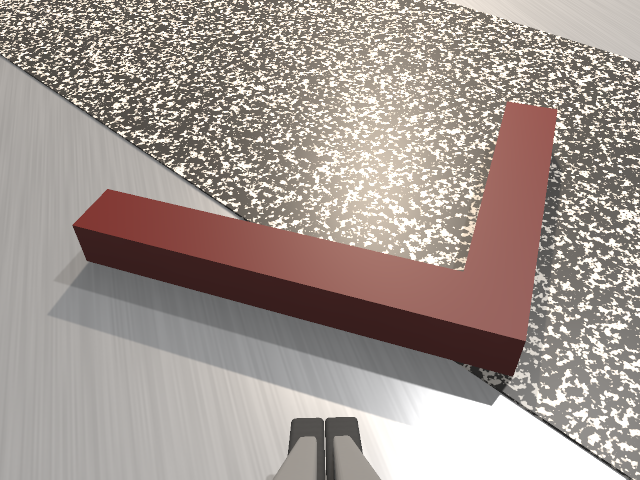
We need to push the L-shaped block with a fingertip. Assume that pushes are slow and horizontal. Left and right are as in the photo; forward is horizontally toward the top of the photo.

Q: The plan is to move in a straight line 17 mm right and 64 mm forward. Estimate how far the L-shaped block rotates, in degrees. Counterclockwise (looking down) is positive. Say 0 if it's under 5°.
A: 0

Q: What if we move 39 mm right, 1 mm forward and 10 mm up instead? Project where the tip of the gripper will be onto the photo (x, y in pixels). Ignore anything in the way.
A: [492, 414]

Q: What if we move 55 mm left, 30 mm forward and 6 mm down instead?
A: [135, 353]

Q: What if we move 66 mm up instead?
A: [319, 248]
